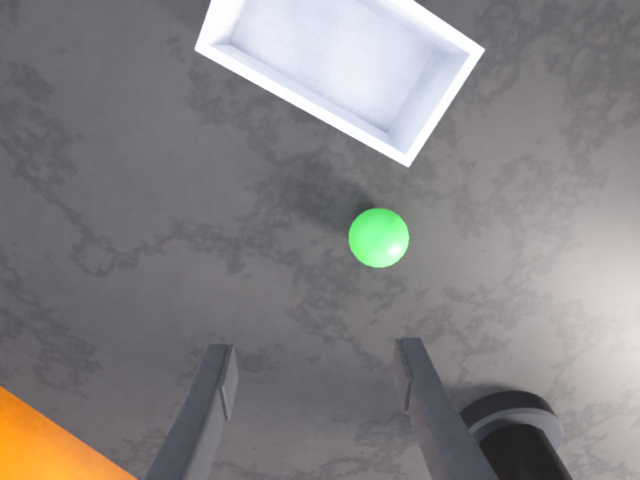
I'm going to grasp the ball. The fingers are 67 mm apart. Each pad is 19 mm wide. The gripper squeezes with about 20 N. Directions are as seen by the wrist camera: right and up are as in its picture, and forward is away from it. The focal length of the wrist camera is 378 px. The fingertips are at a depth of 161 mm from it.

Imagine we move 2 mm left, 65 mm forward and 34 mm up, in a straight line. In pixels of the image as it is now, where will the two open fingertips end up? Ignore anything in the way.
[256, 269] and [368, 266]

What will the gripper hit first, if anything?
The ball
